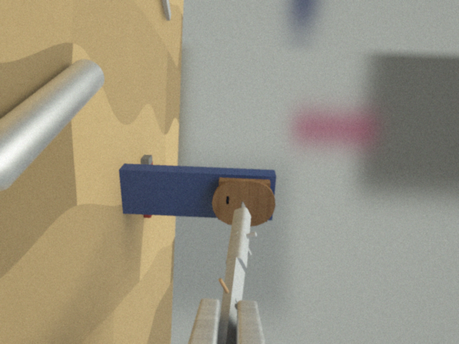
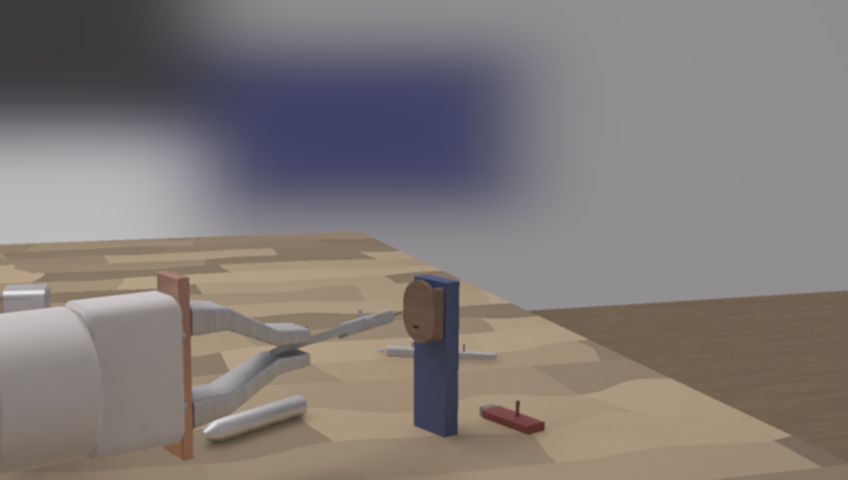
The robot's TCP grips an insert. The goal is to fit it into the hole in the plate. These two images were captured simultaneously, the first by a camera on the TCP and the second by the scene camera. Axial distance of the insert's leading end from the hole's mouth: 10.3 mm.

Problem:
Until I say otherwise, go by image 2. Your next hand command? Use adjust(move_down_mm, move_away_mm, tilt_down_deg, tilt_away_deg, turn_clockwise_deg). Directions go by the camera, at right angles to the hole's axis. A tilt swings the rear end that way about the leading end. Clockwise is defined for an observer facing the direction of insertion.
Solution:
adjust(9.3, -0.4, -6, 6, 25)

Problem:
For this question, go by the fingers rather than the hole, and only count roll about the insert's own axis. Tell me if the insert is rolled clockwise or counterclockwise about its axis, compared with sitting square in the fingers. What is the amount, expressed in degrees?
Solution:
Can't tell exactly from this view: somewhere between 4 degrees counterclockwise and 35 degrees counterclockwise. I'd look again from closer, or from another side.
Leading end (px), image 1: (243, 204)
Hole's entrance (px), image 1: (227, 200)
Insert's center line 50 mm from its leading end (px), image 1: (235, 274)
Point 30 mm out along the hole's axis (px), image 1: (225, 227)
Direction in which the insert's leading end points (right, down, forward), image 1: [0.11, -0.50, 0.86]
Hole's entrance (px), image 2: (415, 327)
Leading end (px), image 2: (398, 313)
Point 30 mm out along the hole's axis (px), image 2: (374, 334)
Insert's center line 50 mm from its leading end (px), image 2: (334, 333)
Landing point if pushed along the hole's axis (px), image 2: (412, 311)
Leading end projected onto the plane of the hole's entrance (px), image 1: (243, 196)
